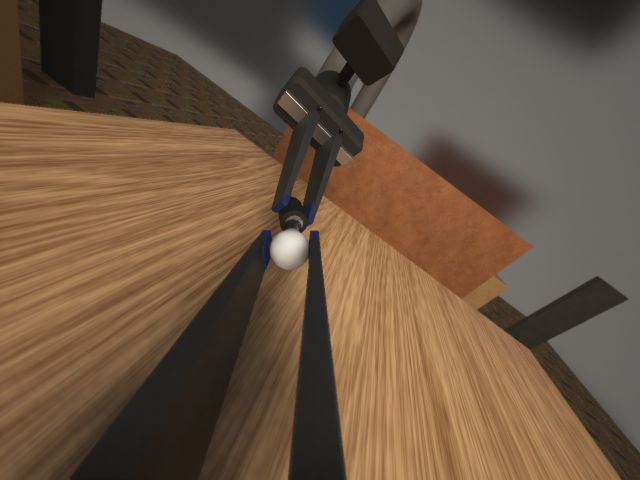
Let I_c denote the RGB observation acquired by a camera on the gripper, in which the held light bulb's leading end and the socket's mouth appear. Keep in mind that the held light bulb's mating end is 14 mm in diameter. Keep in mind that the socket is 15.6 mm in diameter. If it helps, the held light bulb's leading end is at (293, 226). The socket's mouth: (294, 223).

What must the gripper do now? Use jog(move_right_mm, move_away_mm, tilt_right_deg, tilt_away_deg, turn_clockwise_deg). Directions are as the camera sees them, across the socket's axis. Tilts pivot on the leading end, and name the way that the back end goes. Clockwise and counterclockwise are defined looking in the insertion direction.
jog(1.2, 3.1, 11, 0, 0)
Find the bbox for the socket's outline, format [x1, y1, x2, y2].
[284, 215, 303, 231]
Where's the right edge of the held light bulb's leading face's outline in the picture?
(301, 224)
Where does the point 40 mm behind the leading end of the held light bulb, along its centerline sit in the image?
(289, 258)
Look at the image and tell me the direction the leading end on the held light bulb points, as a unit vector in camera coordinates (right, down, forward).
[-0.03, -0.59, 0.81]
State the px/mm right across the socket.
1.2
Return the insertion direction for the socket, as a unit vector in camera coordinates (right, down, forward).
[-0.22, -0.54, 0.81]
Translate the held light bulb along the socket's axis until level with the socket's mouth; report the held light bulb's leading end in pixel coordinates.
(291, 221)
